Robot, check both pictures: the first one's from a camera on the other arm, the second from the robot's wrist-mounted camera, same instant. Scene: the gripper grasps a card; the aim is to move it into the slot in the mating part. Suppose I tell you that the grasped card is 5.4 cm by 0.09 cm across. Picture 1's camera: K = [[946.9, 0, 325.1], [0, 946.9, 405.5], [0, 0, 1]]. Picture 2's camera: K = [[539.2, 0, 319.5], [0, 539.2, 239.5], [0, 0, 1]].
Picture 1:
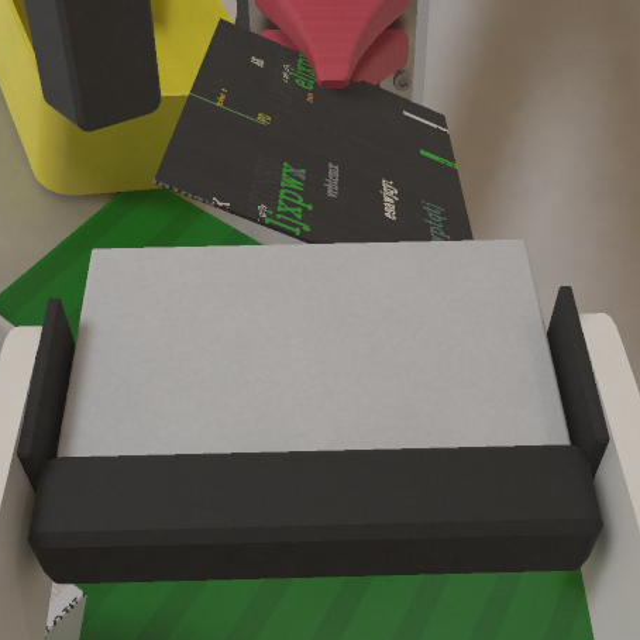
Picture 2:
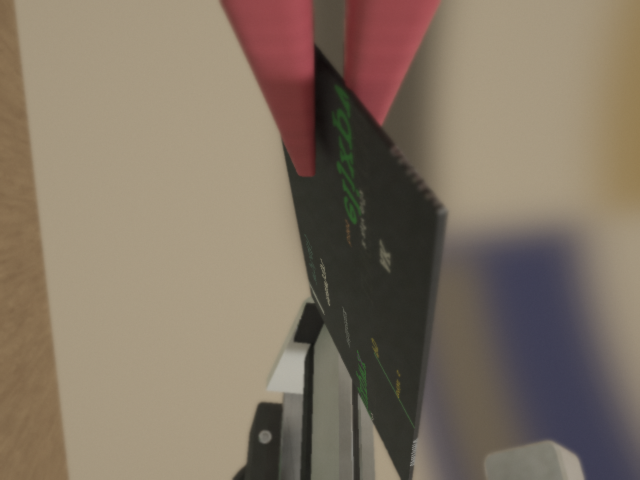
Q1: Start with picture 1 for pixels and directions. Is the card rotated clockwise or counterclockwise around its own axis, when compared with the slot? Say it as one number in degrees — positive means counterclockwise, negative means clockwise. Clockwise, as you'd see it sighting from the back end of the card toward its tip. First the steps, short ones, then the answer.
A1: Across its tip, its midline runs from (162, 184) to (480, 308)
Matched to the slot, that would run from (156, 248) to (500, 249)
So it's rolled about 23° counterclockwise
So: +23
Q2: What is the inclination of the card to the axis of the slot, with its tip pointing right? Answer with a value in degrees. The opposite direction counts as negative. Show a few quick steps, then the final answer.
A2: Tip at (327, 248)
50 mm back along its center line: (332, 128)
If it were straight, that would be at (319, 55)
The difference has a component of 10.9 px right
At about 5.38 px/mm, that's 10.9 / 5.38 = 2.0 mm
Its back end leans asin(2.0 / 50) = 2° that way, so its tip points left
So: -2
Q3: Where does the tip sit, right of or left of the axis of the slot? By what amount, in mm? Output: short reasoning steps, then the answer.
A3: Tip at (327, 248), slot at (310, 265)
Gap along the axis ≈ 4.8 mm
Pushed straight in, it lands at (328, 272)
Its miss has a component of 18.5 px right
Scale that way ≈ 6.89 px/mm
Offset = 18.5 / 6.89 = 2.7 mm
So: 2.7 mm right
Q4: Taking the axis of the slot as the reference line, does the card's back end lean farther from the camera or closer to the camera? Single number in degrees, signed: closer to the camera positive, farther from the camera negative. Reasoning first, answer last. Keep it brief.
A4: Tip at (327, 248)
50 mm back along its center line: (332, 128)
If it were straight, that would be at (319, 55)
The difference has a component of 66.1 px farther from the camera
At about 4.66 px/mm, that's 66.1 / 4.66 = 14.2 mm
Its back end leans asin(14.2 / 50) = 16° that way, so its tip points closer to the camera
So: -16
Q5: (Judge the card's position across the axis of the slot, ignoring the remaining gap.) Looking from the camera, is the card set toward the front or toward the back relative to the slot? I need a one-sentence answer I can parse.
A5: It is set toward the back.
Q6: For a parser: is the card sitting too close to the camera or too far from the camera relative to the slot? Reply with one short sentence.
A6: It is too far from the camera.
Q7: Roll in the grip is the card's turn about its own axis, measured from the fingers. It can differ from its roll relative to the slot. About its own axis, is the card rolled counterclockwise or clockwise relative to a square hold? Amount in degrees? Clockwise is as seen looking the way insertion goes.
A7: 23 degrees counterclockwise
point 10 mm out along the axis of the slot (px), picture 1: (308, 218)
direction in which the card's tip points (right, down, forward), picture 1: [-0.02, 0.60, -0.80]
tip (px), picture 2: (354, 380)
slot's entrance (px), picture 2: (355, 399)
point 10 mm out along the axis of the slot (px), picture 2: (366, 384)
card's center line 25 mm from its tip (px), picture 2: (348, 327)
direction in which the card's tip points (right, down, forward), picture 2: [0.09, 0.63, 0.77]
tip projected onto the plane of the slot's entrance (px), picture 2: (349, 388)
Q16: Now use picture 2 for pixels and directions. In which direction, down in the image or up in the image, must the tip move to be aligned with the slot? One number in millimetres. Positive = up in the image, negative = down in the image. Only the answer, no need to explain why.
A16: -2.7
